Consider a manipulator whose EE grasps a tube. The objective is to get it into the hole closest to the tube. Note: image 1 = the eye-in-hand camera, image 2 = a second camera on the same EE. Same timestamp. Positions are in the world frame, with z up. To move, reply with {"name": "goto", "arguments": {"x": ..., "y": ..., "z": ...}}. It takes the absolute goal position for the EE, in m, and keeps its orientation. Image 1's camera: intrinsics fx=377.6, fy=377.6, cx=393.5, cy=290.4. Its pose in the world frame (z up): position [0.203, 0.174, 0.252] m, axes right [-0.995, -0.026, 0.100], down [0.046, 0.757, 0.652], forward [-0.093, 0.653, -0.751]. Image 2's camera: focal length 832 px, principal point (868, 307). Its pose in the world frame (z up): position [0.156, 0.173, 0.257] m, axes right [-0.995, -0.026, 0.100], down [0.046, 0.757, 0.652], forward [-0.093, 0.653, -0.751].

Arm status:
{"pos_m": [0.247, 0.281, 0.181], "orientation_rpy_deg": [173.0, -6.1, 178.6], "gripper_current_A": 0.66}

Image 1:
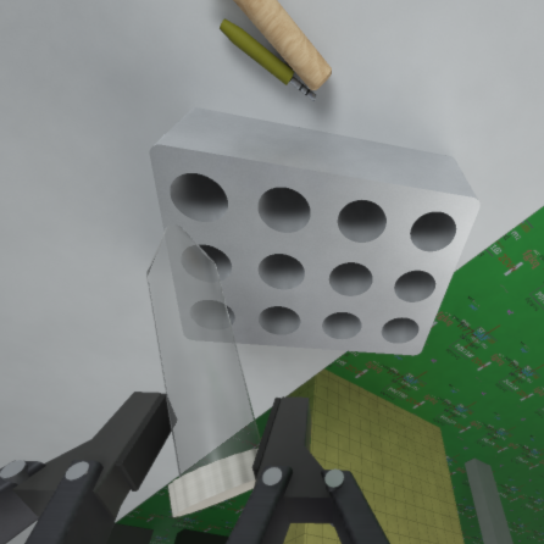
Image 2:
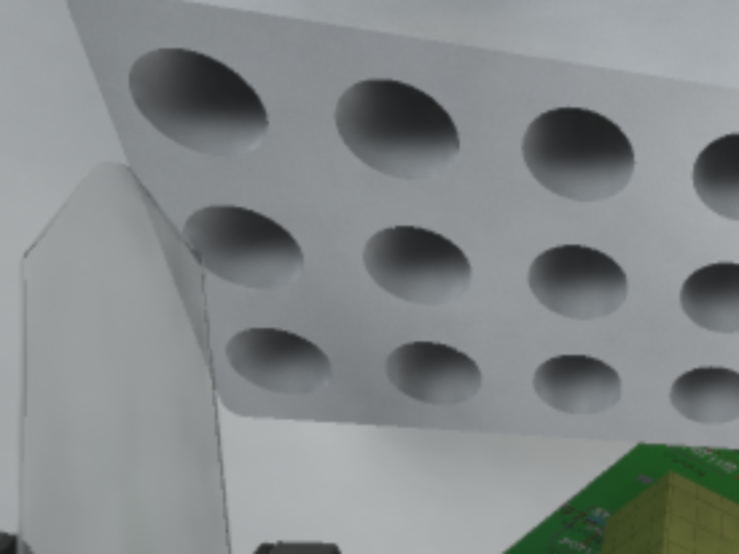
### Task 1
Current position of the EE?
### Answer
[0.247, 0.281, 0.181]
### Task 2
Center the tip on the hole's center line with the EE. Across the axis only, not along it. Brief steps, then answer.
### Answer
Now at [0.247, 0.281, 0.181]
Move by [-0.002, 0.000, 0.000]
x: 0.247 - 0.002 = 0.245
y: 0.281 + 0.000 = 0.281
z: 0.181 + 0.000 = 0.181
Answer: {"name": "goto", "arguments": {"x": 0.245, "y": 0.281, "z": 0.181}}
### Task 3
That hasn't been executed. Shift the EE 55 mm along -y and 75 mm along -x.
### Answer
{"name": "goto", "arguments": {"x": 0.172, "y": 0.226, "z": 0.181}}
